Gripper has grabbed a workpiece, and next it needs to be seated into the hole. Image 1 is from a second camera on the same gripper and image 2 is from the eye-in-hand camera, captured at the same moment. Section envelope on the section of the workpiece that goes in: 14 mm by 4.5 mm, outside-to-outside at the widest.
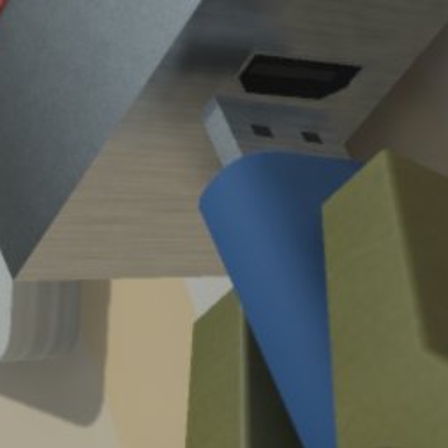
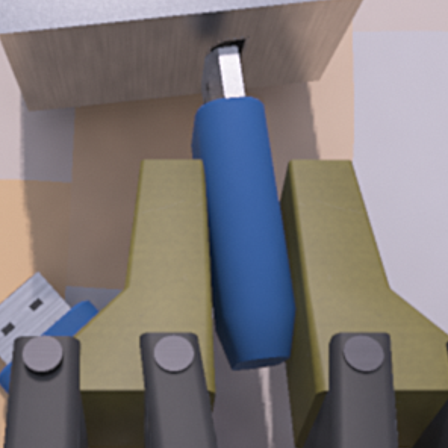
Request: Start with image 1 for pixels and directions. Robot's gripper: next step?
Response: Tilt the workpiece's tail end 2° right and 3° away from the camera, pivoting on its tip. Move the workpiece 5.1 mm right and 3.3 mm away from the camera. Then guide it straight in.
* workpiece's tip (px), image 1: [258, 117]
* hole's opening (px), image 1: [296, 78]
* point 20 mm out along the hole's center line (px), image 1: [386, 234]
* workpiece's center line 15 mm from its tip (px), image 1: [316, 237]
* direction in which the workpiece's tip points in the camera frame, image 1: [-0.34, -0.83, 0.44]
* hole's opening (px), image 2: [224, 59]
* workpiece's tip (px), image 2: [217, 68]
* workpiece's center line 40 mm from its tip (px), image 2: [254, 329]
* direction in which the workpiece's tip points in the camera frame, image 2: [-0.11, -0.97, 0.24]
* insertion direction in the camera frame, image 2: [-0.11, -0.98, 0.17]
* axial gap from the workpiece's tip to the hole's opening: 3.7 mm
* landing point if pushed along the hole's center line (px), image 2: [214, 46]
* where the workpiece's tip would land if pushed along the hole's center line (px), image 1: [242, 88]
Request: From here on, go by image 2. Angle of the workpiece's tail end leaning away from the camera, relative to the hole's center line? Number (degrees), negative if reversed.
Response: -4
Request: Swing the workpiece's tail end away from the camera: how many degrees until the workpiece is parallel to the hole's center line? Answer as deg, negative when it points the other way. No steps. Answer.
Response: 4
